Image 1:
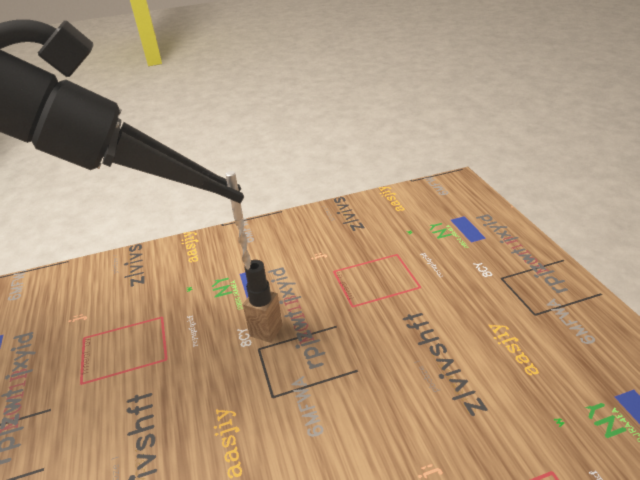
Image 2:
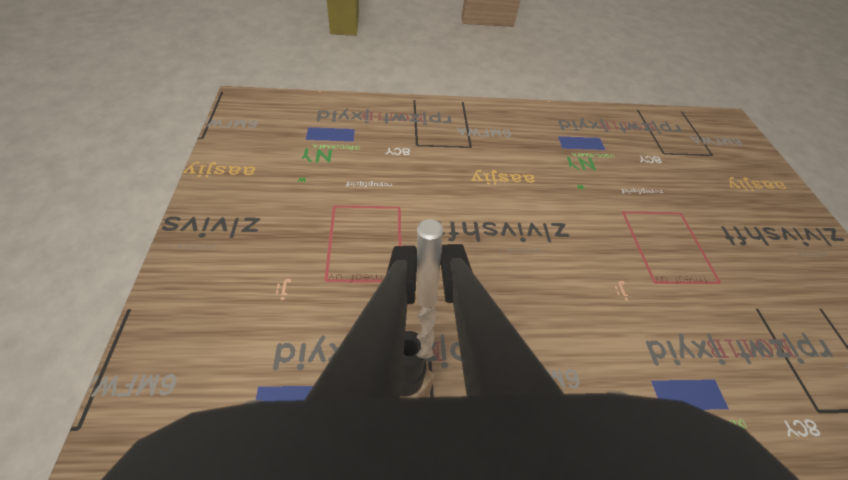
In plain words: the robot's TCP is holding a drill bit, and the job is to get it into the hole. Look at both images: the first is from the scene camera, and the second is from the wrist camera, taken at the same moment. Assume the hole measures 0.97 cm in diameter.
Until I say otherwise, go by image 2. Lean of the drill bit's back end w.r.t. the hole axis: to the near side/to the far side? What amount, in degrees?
0°

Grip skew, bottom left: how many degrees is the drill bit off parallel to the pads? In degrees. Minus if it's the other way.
3

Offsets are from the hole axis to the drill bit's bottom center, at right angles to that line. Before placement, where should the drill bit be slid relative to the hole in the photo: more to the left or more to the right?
It should be slid more to the left.

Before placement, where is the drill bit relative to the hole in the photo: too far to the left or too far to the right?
It's too far to the right.

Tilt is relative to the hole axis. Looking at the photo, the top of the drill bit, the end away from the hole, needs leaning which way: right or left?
right

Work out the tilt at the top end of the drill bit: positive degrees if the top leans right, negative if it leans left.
-4°

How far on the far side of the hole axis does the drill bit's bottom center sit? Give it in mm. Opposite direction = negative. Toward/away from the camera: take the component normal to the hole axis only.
-5.3

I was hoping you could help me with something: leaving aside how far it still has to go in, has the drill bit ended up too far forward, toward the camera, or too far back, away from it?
forward
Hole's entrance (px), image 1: (254, 266)
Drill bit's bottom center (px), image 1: (247, 267)
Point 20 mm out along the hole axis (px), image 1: (251, 250)
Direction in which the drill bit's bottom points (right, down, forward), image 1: [0.06, 0.82, 0.57]
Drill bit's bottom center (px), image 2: (424, 354)
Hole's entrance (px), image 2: (409, 347)
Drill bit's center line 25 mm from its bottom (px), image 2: (425, 333)
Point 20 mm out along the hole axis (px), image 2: (411, 331)
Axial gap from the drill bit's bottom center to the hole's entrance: 7.1 mm
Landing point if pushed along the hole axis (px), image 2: (423, 360)
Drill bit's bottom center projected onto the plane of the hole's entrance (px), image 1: (248, 272)

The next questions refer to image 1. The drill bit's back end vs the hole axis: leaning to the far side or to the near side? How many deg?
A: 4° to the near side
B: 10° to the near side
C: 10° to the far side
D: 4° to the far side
D

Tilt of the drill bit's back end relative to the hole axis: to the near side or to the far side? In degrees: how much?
Far side, 4°
